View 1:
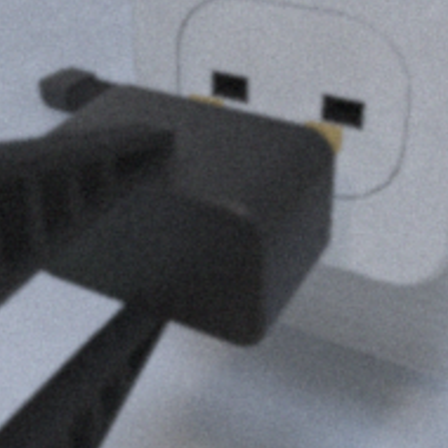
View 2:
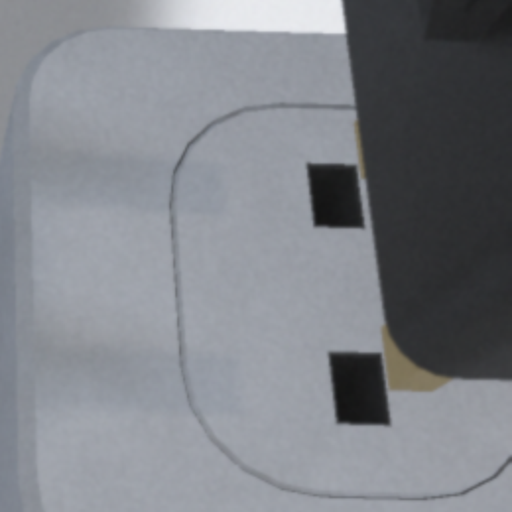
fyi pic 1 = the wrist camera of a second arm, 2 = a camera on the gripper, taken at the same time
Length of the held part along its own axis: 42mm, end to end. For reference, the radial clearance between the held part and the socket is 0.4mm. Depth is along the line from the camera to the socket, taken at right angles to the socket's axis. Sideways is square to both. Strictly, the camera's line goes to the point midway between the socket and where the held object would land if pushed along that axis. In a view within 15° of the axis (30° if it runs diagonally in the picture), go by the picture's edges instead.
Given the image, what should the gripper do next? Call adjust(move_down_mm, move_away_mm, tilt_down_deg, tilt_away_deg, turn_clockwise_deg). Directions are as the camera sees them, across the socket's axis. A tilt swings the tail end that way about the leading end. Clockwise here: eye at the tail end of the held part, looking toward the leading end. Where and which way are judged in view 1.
adjust(-0.2, 0.2, 0, 0, 0)
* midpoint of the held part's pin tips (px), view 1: (265, 118)
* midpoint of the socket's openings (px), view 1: (284, 98)
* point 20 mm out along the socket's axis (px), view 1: (233, 147)
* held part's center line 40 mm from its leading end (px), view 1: (138, 240)
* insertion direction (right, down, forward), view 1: [0.50, -0.41, 0.77]
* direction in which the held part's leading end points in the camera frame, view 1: [0.50, -0.41, 0.76]
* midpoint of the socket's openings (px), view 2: (346, 288)
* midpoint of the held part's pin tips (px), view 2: (388, 253)
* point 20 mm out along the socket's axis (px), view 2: (452, 191)
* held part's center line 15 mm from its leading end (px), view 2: (477, 171)
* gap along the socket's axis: 8.7 mm
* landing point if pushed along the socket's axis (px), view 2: (347, 291)
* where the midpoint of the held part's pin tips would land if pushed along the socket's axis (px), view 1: (286, 99)
